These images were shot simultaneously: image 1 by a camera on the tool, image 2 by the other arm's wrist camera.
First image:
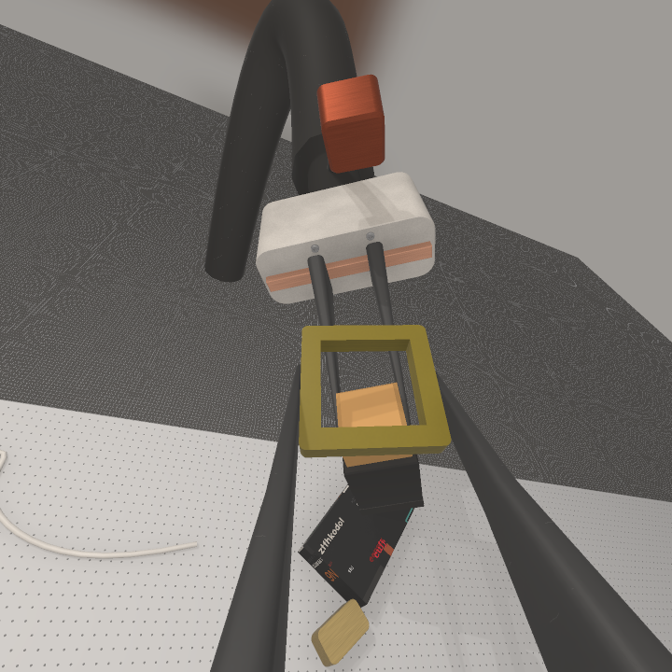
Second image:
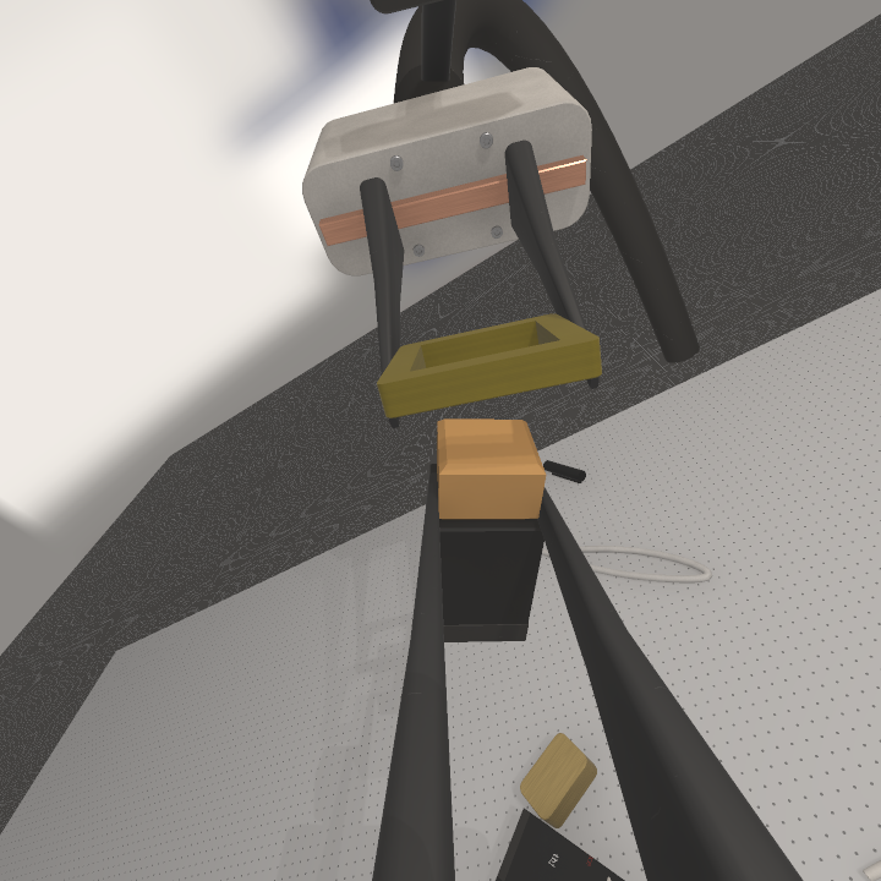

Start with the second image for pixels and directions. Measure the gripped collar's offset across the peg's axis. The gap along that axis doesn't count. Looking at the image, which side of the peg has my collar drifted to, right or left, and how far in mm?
Left, 1.9 mm
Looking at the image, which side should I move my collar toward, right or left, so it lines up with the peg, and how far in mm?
Right, 1.9 mm
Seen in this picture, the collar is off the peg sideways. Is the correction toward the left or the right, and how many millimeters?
Toward the right, 1.9 mm
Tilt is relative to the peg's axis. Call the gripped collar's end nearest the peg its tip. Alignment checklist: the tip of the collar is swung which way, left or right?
right
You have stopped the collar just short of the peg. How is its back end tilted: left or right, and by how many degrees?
Left, 15°
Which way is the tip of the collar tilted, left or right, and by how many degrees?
Right, 15 degrees
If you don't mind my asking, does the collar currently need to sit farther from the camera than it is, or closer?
closer
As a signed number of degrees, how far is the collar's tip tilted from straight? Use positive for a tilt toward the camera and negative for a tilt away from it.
+9°
